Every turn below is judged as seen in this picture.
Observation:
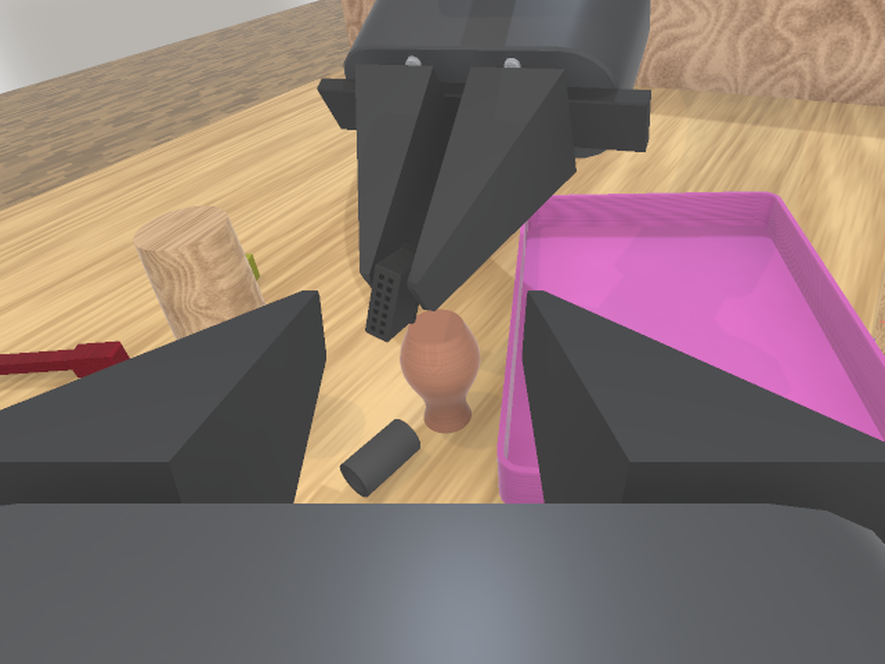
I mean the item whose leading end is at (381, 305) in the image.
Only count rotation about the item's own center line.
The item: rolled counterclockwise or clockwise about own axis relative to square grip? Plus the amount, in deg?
14° clockwise
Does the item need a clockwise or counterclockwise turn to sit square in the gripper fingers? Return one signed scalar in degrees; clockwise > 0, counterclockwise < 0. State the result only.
-14
